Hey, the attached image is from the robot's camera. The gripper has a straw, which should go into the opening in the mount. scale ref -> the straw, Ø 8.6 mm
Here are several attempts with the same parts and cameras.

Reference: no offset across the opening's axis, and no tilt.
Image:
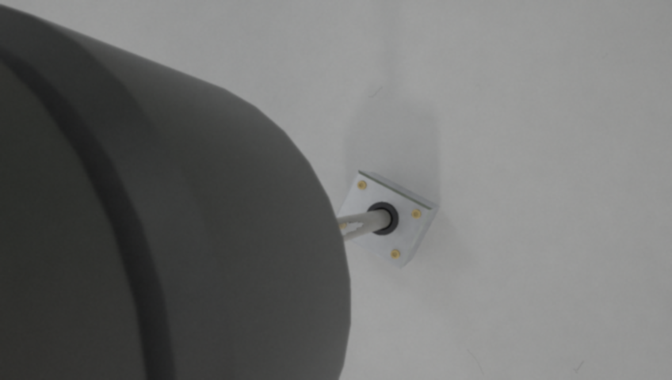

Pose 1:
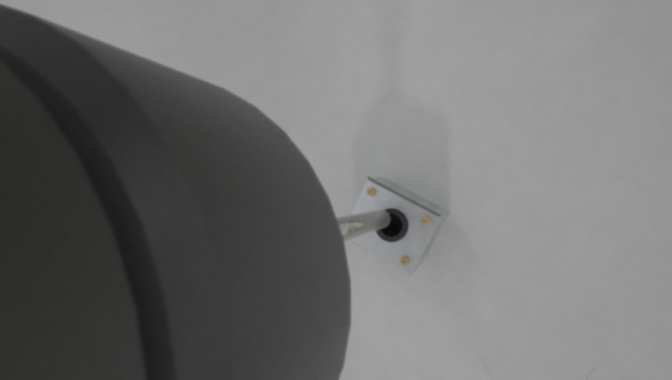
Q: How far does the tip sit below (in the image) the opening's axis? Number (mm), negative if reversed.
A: -3.1
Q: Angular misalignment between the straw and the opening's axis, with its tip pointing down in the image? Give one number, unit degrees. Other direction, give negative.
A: 0
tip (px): (381, 218)
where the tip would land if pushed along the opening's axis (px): (382, 218)

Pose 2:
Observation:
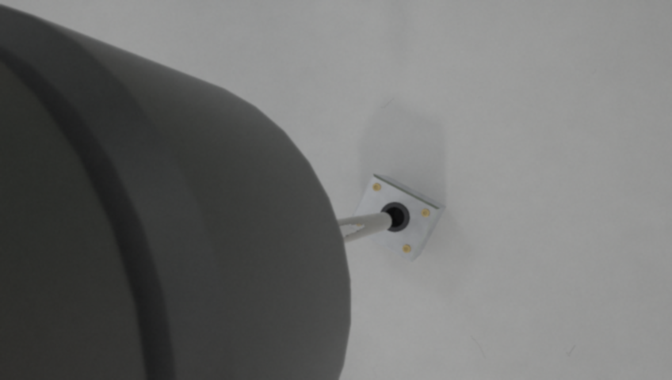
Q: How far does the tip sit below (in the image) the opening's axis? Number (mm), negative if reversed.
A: 0.6
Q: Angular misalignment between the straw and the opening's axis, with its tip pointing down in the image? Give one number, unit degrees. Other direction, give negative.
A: 0
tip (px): (382, 221)
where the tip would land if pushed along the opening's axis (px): (394, 218)

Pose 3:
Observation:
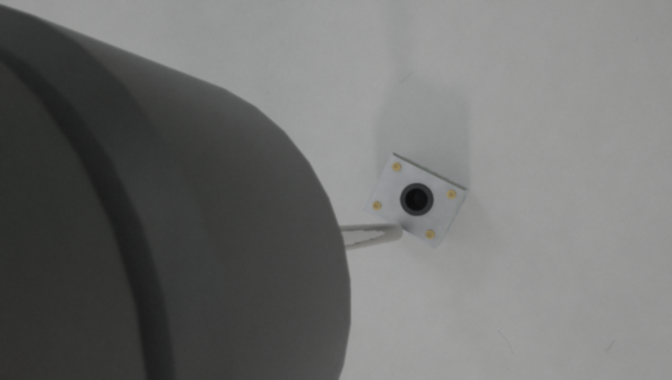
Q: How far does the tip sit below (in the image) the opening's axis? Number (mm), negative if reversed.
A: 14.9
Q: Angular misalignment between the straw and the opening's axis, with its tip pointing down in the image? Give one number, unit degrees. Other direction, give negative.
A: 3
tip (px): (393, 231)
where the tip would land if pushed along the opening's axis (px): (397, 230)

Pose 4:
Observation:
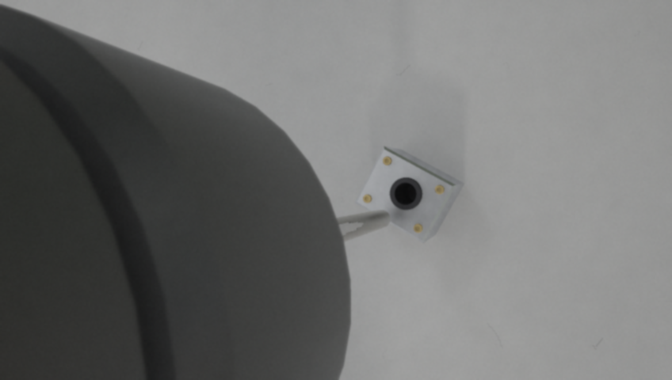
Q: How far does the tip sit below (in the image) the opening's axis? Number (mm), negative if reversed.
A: 11.4
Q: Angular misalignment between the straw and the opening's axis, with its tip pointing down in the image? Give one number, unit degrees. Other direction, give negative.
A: 2
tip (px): (381, 218)
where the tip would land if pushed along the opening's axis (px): (387, 216)

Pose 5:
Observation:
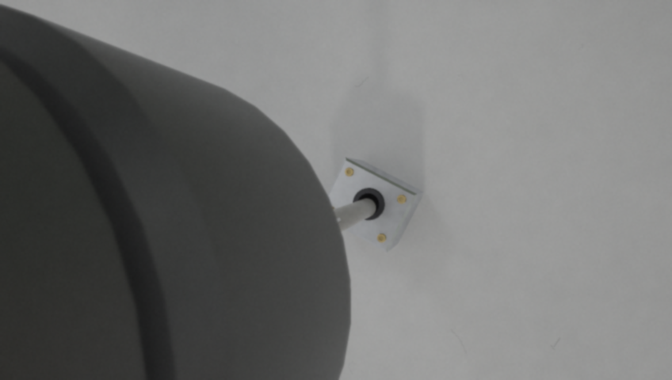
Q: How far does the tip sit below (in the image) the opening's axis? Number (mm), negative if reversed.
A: 1.4
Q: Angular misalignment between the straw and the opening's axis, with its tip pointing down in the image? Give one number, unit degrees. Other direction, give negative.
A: -1
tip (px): (366, 207)
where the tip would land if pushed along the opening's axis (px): (369, 207)

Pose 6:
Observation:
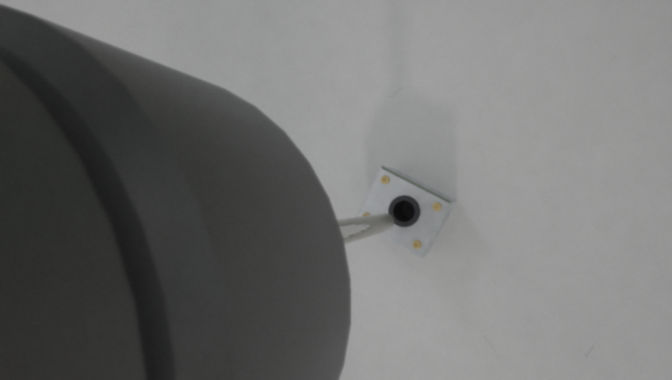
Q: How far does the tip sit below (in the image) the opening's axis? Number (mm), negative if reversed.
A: 4.5
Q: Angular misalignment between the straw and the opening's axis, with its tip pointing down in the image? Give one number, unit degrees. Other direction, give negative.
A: 1
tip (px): (385, 222)
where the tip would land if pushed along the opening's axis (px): (392, 220)

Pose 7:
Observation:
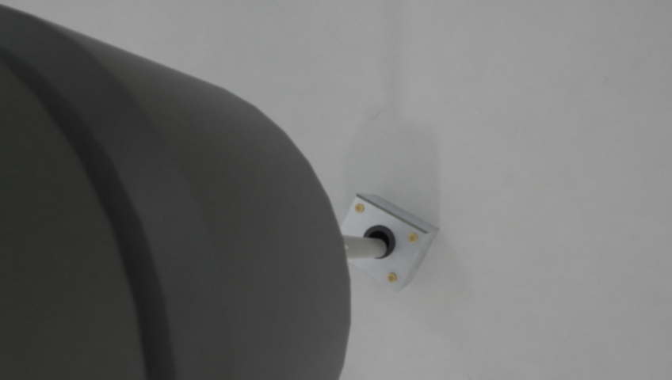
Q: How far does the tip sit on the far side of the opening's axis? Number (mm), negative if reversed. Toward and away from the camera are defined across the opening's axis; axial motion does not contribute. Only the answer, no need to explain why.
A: 1.1
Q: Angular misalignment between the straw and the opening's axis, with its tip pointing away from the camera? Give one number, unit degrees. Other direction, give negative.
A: 5
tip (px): (377, 248)
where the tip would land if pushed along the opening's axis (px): (377, 248)
